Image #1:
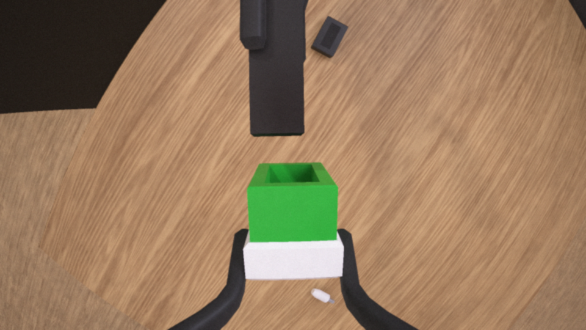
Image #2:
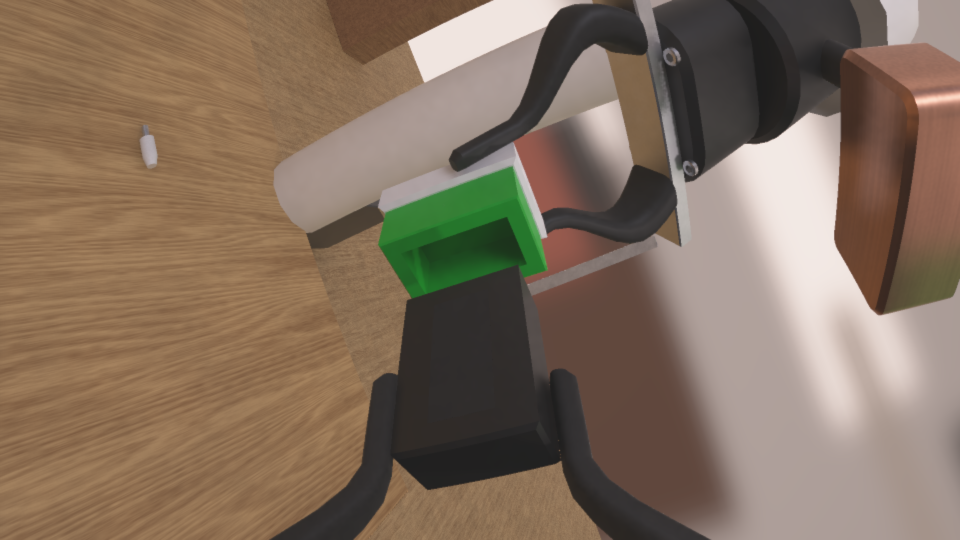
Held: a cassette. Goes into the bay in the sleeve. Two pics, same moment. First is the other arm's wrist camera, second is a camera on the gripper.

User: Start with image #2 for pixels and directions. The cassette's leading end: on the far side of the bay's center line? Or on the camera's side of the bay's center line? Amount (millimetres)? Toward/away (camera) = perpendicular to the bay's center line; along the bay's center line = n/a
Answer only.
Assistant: Far side, 2.9 mm
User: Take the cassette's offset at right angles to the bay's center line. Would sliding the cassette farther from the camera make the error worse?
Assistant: Yes
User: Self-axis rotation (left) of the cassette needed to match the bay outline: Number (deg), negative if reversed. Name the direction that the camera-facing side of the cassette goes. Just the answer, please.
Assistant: 0
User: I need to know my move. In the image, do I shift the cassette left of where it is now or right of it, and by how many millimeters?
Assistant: Left of it, 1.6 mm
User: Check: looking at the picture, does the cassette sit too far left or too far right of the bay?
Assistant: Too far right
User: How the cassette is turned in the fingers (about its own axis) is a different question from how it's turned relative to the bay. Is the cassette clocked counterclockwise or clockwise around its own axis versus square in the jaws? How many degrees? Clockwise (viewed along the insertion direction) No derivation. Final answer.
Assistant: Counterclockwise, 21°
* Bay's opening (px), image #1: (291, 172)
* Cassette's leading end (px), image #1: (278, 133)
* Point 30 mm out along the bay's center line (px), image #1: (289, 62)
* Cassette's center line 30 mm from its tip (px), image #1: (276, 23)
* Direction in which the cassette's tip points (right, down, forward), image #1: [0.01, 0.98, 0.17]
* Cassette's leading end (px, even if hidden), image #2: (472, 302)
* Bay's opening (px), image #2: (464, 258)
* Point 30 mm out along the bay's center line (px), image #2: (465, 364)
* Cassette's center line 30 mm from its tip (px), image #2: (475, 427)
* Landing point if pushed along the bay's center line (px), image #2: (471, 269)
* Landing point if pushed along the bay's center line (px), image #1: (279, 172)
